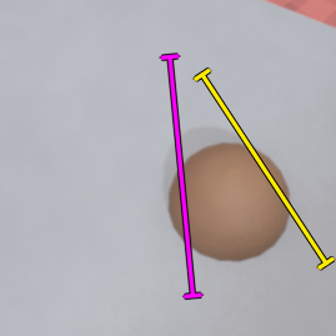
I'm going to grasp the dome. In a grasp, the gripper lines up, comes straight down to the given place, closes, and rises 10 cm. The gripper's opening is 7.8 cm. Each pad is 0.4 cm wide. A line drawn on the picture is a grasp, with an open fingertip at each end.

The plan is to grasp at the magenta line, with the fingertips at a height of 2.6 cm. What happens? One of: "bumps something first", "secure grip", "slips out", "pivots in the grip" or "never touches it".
never touches it
